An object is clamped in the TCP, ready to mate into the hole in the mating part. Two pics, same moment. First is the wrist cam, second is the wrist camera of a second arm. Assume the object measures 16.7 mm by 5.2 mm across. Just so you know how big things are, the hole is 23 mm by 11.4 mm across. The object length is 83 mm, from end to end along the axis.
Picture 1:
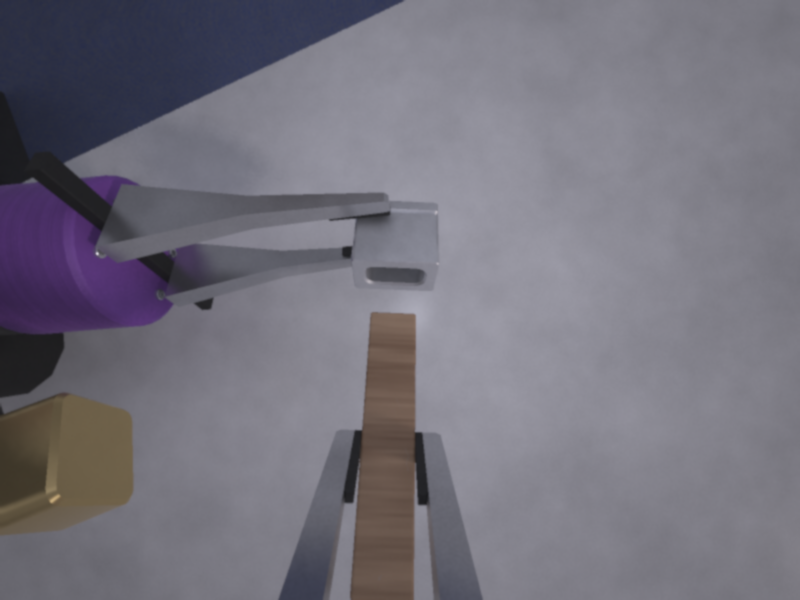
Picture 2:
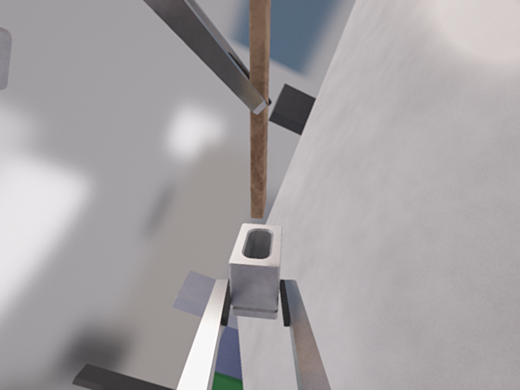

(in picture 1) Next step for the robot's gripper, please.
It's lined up and straight, so guide it straight in.
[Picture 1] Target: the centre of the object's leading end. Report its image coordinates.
(393, 315)
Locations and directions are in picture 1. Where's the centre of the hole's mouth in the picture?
(394, 276)
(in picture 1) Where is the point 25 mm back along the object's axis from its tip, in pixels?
(390, 382)
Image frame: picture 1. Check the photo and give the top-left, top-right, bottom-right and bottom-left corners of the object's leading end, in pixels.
(371, 311), (414, 313), (414, 318), (372, 316)
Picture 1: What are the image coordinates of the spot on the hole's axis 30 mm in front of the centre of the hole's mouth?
(391, 349)
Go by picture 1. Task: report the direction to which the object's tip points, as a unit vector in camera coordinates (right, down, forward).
[0.03, -0.88, 0.47]
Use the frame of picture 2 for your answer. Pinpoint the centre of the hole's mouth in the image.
(258, 242)
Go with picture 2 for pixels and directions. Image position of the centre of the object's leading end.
(258, 209)
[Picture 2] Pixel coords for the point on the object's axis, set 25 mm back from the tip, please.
(259, 153)
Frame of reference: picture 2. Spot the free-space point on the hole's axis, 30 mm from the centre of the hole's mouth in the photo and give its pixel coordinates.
(259, 181)
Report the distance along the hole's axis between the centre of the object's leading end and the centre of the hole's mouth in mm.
17 mm
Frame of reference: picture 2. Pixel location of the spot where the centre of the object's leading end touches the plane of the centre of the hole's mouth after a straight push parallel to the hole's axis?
(258, 242)
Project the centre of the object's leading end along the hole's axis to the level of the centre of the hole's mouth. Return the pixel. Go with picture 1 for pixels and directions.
(394, 276)
